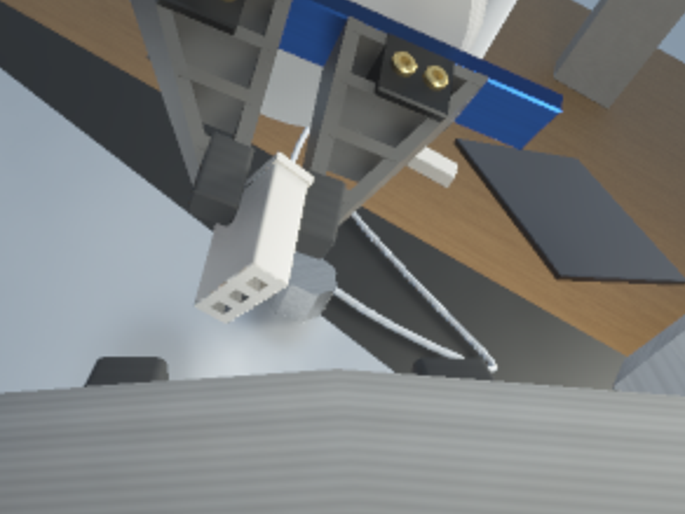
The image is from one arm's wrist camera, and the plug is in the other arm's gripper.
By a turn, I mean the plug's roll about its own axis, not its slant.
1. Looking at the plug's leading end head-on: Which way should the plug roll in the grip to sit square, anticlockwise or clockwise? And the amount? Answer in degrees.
19° anticlockwise

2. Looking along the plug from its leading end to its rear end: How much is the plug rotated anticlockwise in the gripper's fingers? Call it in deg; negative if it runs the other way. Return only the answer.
-19

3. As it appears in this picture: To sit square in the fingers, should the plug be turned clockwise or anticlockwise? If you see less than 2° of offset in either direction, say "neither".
Anticlockwise

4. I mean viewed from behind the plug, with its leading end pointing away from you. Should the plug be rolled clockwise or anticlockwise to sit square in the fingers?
Clockwise
